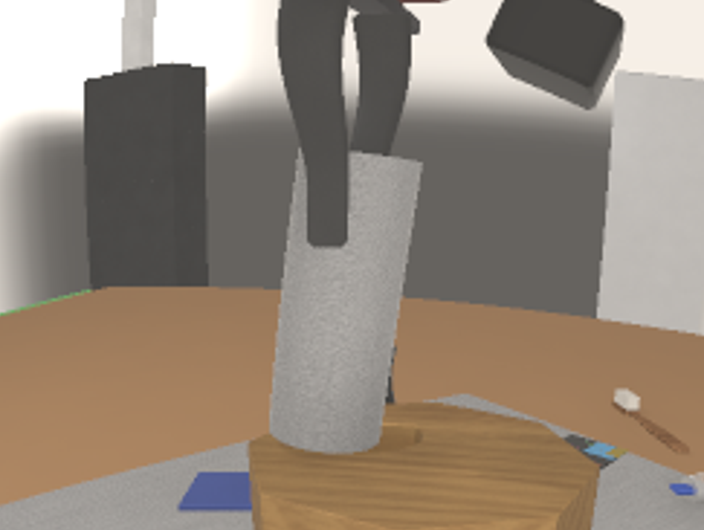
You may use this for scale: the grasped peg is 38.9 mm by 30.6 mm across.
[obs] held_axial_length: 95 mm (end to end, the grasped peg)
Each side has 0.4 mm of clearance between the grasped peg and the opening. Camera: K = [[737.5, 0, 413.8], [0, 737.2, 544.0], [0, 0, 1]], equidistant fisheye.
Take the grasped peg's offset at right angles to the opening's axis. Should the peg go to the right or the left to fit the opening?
It should go to the right.

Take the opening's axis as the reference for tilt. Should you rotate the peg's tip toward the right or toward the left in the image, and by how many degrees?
Toward the right, 7°

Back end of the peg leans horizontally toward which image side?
Right

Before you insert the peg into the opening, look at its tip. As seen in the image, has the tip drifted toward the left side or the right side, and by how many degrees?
The left side, 7 degrees
